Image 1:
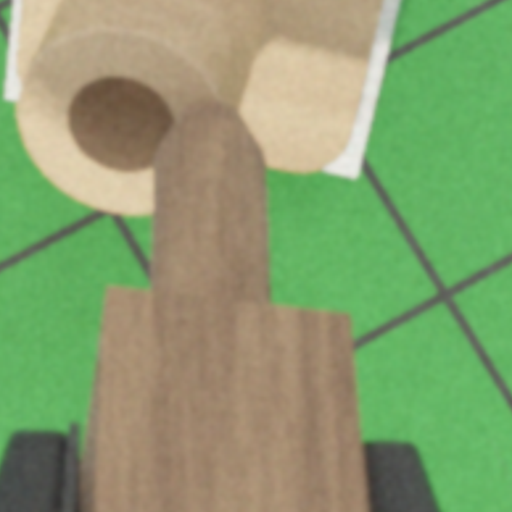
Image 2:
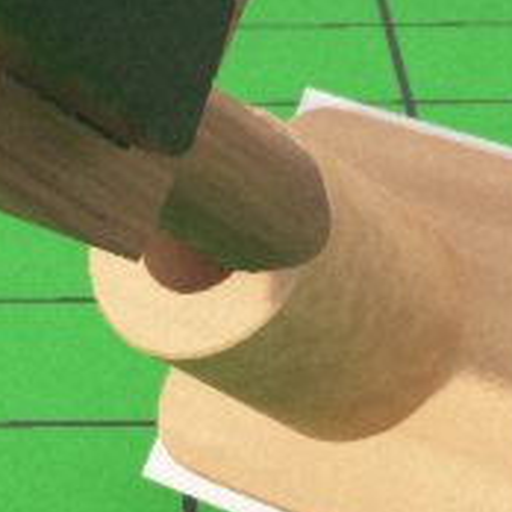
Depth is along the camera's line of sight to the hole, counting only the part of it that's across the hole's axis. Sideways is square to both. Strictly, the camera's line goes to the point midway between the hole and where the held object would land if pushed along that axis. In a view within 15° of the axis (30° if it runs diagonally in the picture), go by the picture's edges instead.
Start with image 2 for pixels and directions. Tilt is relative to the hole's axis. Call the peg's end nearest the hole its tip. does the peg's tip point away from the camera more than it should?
yes

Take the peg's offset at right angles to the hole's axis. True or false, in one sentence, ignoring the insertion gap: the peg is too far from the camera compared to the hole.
False, it is not too far from the camera.
